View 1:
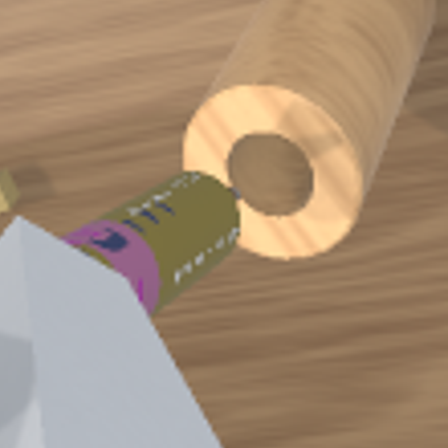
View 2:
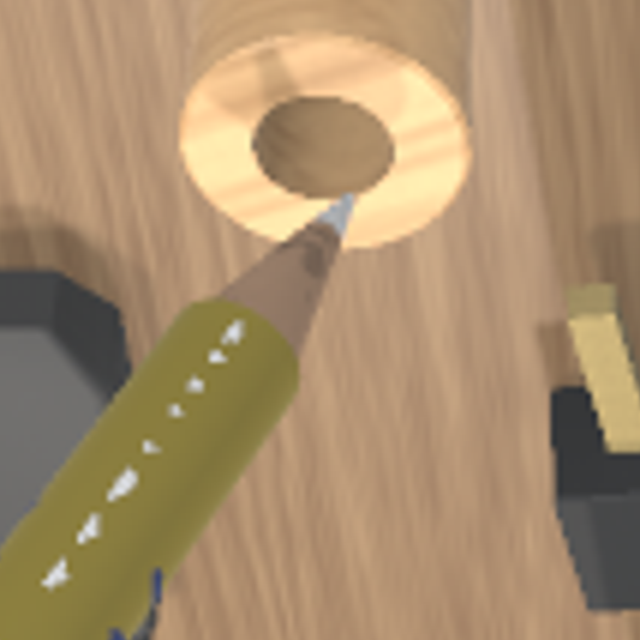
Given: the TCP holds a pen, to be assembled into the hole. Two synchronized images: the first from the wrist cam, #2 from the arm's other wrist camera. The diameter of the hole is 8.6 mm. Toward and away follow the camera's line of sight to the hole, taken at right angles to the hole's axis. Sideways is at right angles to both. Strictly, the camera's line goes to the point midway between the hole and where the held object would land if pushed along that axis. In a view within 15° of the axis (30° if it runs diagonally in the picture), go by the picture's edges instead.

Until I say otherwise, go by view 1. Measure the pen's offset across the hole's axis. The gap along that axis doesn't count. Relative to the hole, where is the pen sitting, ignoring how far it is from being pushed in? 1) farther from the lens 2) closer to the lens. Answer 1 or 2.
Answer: 1

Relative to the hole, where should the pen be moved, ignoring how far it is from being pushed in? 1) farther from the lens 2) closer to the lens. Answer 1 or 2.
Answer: 2

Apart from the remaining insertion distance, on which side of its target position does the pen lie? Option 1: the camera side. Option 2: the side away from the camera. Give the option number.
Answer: 2

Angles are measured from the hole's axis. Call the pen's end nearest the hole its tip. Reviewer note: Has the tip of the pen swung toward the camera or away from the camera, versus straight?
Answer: The tip has swung 20° away from the camera.

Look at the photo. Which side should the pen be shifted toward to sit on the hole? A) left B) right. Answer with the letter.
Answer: B
